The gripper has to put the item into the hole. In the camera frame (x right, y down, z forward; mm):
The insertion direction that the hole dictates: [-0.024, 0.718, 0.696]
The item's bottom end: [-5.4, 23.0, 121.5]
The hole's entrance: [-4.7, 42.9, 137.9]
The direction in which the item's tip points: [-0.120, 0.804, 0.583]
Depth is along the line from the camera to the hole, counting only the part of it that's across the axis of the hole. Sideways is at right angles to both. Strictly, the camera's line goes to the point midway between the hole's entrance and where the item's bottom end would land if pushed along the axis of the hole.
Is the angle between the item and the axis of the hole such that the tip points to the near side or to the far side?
near side

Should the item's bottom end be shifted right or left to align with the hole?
right

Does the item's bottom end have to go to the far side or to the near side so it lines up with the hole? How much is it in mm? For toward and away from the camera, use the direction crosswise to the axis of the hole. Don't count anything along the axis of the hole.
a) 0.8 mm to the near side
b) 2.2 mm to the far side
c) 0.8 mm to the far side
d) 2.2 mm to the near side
d

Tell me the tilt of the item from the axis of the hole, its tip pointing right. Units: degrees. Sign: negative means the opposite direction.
-6
